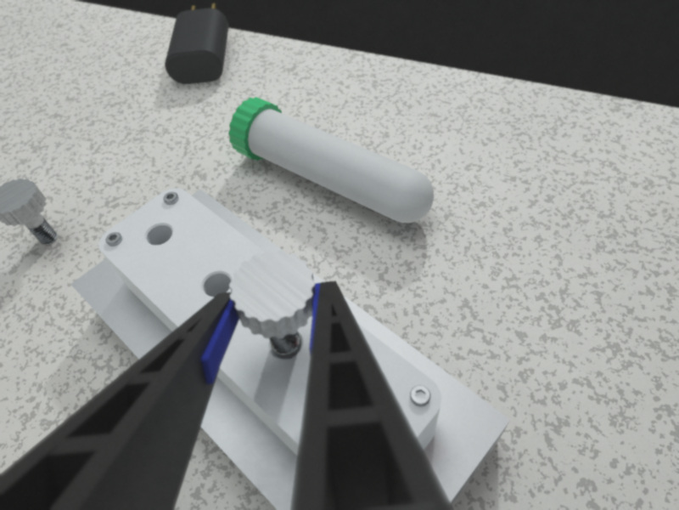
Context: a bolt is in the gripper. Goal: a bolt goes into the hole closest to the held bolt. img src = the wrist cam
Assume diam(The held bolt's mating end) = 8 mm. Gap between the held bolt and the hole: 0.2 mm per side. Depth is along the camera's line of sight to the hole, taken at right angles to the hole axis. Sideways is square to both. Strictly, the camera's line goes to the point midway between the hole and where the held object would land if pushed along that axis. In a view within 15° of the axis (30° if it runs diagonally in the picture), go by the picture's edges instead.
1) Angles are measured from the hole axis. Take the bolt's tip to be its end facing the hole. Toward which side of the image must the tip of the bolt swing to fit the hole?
Right
